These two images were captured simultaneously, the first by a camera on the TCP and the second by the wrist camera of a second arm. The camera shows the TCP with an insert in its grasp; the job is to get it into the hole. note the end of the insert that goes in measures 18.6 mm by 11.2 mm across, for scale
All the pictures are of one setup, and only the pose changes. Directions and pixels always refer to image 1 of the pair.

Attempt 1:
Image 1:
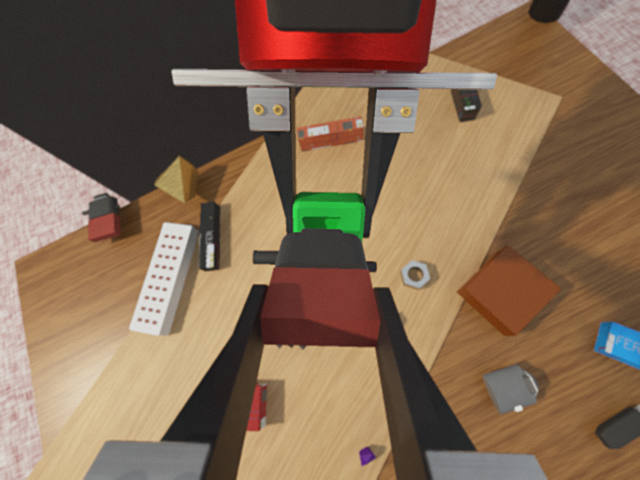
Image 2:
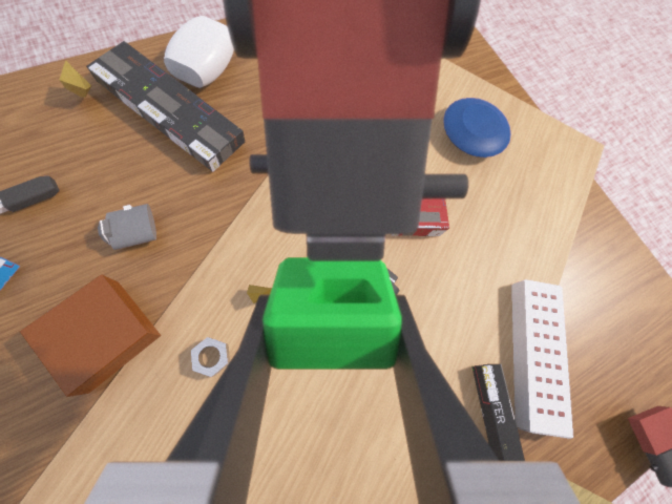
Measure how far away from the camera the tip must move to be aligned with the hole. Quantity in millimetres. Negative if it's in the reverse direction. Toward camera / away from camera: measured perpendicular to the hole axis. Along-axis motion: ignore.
0.0

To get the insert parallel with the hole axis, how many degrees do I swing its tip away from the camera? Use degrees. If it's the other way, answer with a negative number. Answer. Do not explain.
0

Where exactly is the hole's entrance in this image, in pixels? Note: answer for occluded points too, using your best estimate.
x=322, y=227

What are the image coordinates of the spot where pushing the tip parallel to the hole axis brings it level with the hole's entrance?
x=322, y=227

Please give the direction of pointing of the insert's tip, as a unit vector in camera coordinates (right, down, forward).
[0.02, -0.46, 0.89]

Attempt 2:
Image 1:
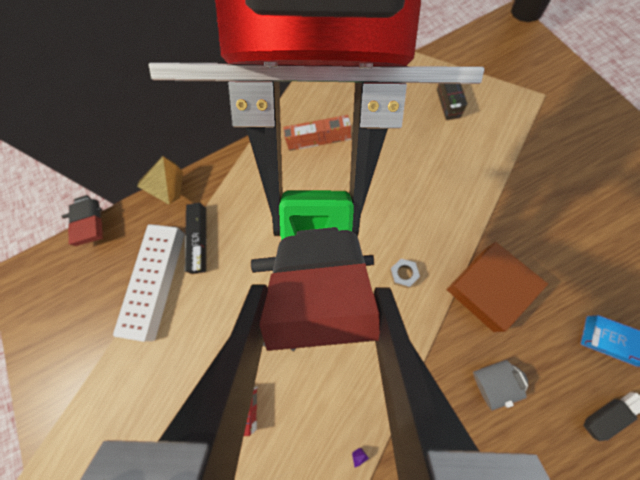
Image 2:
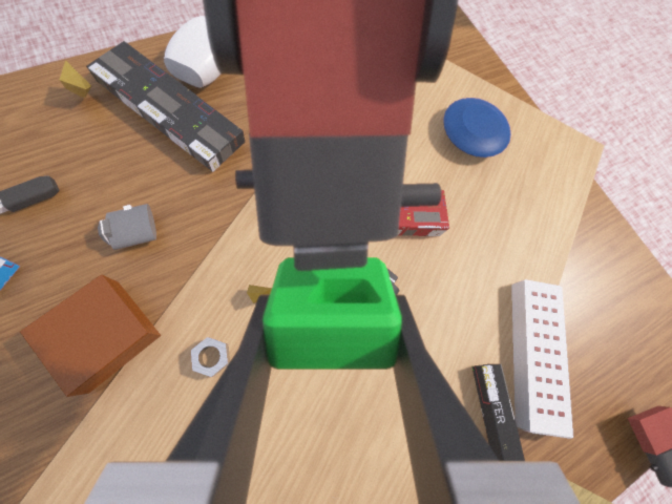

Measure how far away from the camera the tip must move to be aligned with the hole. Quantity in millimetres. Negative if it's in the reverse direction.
-2.3

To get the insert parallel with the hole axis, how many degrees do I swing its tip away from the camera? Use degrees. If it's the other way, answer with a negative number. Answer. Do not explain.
0

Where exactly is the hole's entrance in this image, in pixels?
x=309, y=226

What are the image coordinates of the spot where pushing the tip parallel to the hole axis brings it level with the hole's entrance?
x=318, y=231

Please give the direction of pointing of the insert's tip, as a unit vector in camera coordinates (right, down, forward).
[0.00, -0.46, 0.89]

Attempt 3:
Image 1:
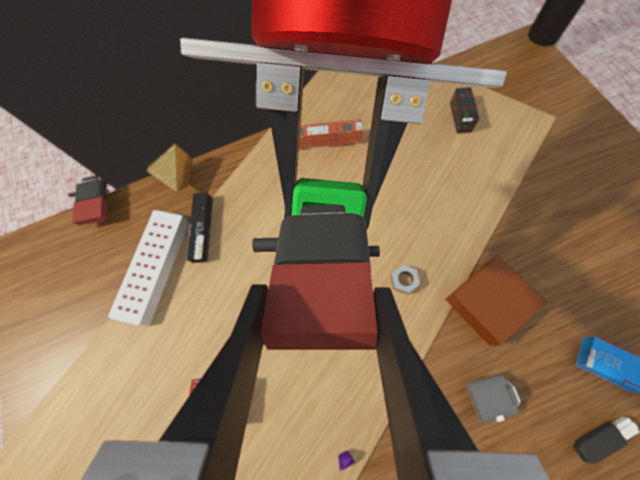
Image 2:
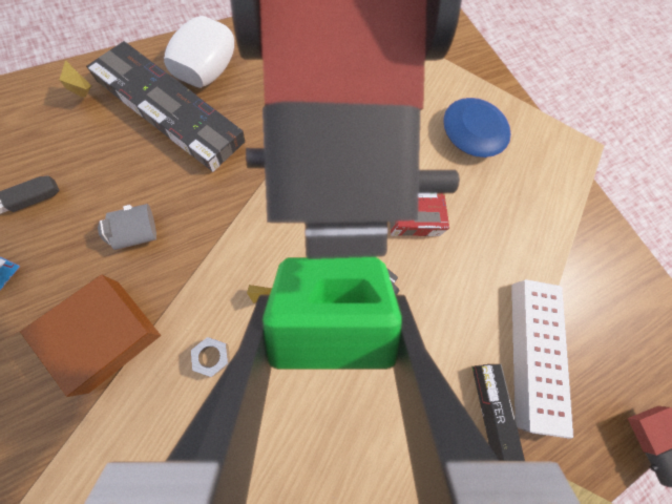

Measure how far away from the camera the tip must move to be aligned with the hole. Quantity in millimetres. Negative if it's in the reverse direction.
5.5

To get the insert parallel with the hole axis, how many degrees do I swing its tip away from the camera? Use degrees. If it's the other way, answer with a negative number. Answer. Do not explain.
19

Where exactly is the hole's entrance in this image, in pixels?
x=321, y=214

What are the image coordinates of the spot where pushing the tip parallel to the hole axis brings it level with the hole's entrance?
x=323, y=203

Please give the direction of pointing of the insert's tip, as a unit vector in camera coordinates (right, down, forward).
[0.04, -0.70, 0.71]

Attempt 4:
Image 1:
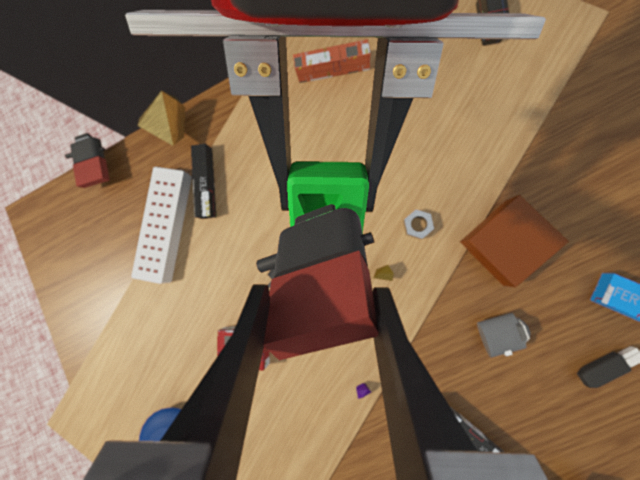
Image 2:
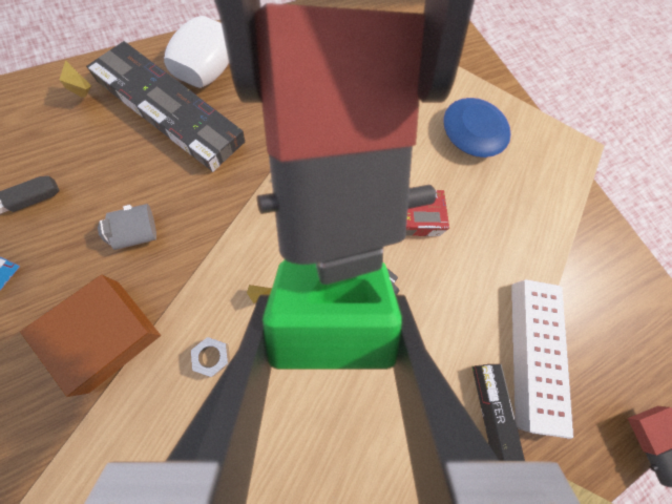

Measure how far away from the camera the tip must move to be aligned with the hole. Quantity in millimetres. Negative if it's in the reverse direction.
-4.5

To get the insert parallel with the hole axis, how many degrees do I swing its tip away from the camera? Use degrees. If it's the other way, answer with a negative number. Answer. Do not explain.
0

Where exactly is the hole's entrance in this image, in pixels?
x=320, y=205

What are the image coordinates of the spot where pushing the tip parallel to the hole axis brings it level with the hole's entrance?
x=319, y=213

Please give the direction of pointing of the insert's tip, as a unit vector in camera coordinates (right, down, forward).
[0.00, -0.66, 0.75]

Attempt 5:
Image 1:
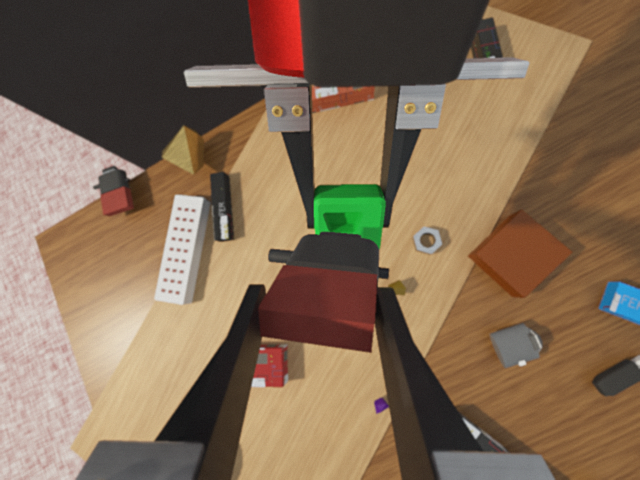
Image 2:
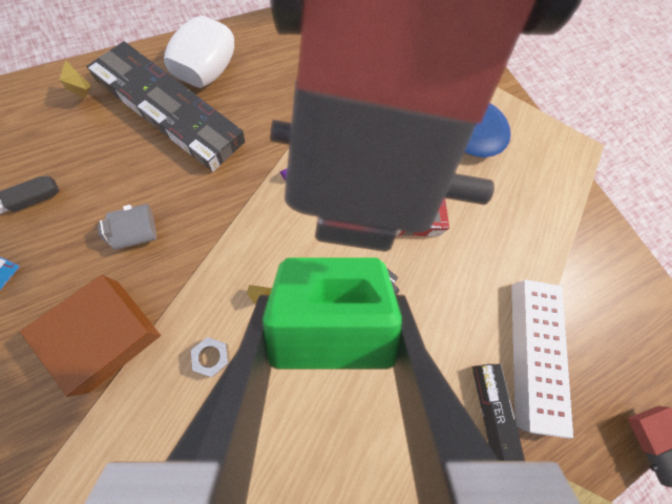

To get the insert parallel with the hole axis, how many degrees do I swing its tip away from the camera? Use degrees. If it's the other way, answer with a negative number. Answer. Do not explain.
-13

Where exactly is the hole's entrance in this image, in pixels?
x=342, y=222

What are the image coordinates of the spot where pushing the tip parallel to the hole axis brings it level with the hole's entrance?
x=339, y=222

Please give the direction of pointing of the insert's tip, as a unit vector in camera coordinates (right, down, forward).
[0.20, -0.42, 0.89]

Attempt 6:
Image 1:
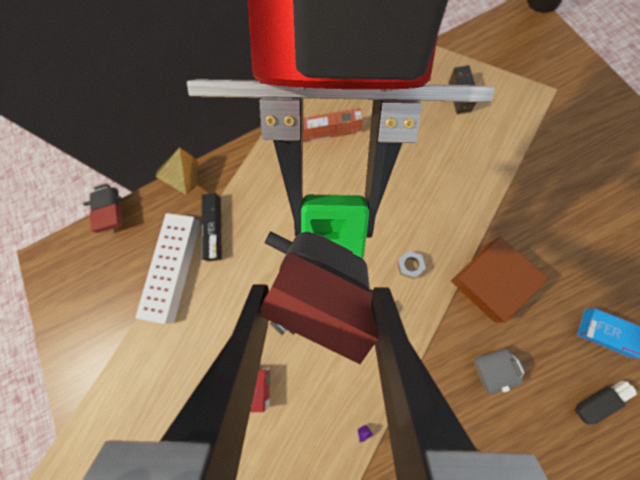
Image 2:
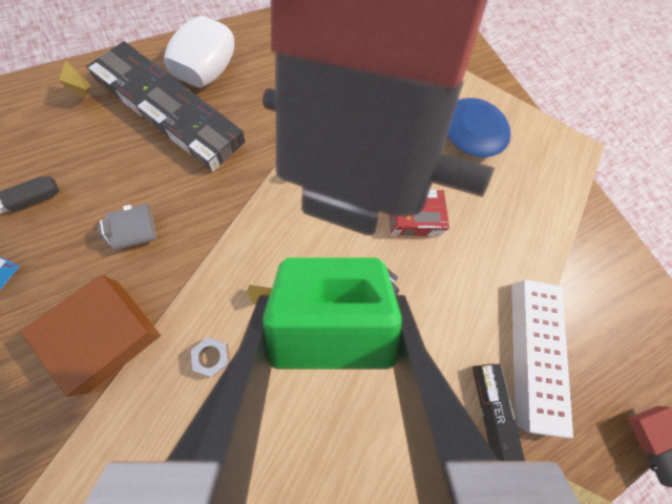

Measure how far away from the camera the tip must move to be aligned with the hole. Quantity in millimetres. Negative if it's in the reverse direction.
0.2

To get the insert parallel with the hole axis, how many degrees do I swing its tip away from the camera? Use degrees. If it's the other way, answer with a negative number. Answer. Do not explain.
-12

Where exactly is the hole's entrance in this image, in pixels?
x=328, y=229

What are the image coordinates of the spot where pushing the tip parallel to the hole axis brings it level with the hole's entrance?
x=329, y=229

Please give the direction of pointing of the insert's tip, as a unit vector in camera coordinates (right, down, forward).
[0.11, -0.33, 0.94]
